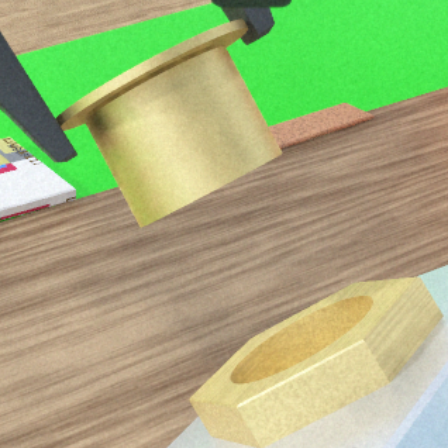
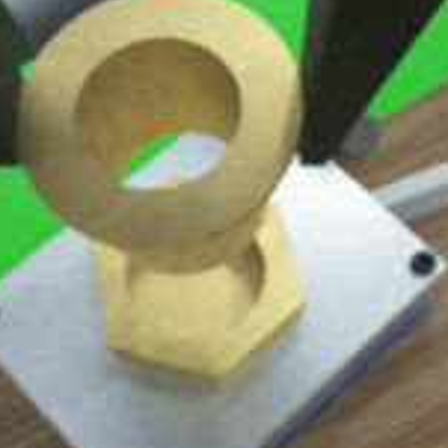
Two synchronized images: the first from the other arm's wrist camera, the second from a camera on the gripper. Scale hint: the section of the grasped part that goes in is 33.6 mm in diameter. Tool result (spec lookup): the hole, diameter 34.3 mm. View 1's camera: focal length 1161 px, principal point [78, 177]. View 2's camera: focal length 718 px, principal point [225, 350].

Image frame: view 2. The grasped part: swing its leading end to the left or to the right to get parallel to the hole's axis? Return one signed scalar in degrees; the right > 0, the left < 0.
-4

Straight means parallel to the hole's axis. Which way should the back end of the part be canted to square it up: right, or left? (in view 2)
It should be canted right.

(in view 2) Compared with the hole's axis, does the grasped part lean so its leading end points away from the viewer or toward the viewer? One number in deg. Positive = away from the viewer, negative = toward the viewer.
3
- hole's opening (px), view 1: [300, 338]
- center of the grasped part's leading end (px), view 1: [211, 190]
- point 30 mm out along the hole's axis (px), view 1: [226, 217]
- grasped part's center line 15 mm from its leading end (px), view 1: [177, 127]
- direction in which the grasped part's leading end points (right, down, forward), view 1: [0.47, 0.88, -0.05]
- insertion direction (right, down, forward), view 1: [0.52, 0.85, 0.02]
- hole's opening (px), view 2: [195, 271]
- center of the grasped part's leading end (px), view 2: [183, 194]
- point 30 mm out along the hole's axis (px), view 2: [186, 209]
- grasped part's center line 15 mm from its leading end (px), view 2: [170, 154]
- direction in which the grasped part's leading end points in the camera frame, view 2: [0.09, 0.25, 0.96]
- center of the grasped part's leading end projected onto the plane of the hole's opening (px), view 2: [195, 271]
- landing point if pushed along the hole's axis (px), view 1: [300, 338]
